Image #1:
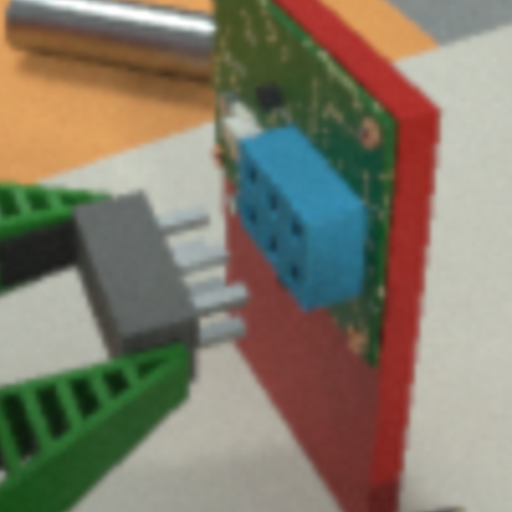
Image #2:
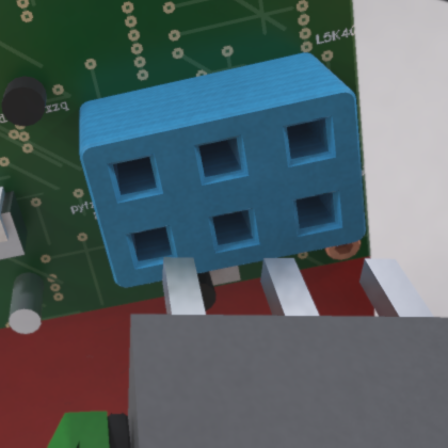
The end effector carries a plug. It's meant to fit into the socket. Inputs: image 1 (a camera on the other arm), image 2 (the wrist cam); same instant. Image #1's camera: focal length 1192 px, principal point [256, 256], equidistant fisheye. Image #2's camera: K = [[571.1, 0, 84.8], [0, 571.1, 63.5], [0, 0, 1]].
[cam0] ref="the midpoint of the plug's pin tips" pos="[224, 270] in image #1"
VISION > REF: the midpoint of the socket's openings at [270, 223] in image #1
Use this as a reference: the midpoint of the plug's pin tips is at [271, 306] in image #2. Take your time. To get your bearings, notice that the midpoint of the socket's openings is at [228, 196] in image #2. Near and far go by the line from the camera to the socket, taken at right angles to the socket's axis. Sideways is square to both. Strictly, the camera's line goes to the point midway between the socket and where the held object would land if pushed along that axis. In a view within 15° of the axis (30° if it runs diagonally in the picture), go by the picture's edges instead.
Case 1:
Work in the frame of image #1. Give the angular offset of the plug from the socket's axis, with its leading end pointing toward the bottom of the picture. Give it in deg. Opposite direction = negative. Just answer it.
+1
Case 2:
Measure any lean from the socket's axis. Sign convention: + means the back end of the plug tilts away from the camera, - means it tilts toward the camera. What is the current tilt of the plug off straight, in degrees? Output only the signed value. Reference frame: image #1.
+3
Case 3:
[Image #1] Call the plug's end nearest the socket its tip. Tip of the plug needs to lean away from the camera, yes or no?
Yes
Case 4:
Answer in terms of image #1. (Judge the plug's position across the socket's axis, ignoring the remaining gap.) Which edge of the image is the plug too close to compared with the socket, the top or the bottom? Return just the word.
bottom
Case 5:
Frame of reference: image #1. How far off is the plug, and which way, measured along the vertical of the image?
7.3 mm toward the bottom
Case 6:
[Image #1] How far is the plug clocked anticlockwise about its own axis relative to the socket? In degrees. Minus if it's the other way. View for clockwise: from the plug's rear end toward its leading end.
-13
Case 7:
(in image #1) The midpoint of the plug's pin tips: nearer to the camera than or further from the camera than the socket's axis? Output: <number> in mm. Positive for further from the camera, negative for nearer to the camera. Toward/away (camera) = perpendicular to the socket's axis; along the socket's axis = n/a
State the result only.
+4.6
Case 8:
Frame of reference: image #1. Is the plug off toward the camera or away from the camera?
away from the camera
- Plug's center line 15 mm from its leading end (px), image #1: [161, 287]
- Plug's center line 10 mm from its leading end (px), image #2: [296, 378]
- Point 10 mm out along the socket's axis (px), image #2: [247, 243]
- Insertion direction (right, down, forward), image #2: [-0.01, -0.37, 0.93]
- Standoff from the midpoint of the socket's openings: 12.1 mm
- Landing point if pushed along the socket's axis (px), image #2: [244, 243]
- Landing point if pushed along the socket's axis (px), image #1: [273, 256]
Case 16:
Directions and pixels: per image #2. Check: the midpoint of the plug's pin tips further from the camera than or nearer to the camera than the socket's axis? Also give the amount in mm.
8.7 mm further
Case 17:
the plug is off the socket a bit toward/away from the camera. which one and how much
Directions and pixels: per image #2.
away, 8.7 mm
